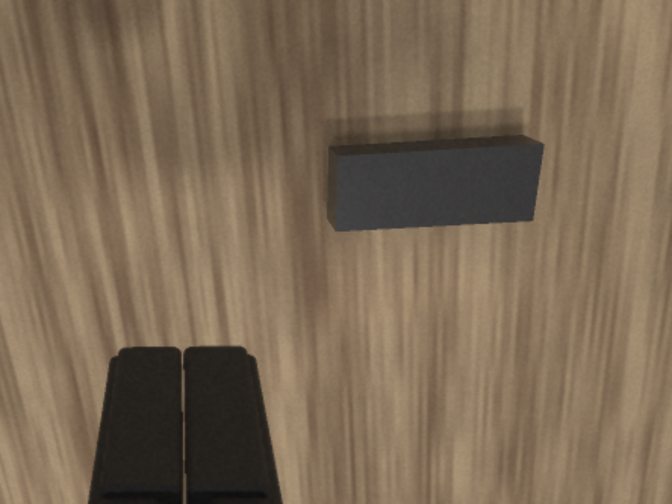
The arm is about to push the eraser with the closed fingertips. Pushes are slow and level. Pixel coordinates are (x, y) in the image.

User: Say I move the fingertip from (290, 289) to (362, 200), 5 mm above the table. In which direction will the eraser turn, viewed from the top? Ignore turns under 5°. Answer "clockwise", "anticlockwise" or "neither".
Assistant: clockwise
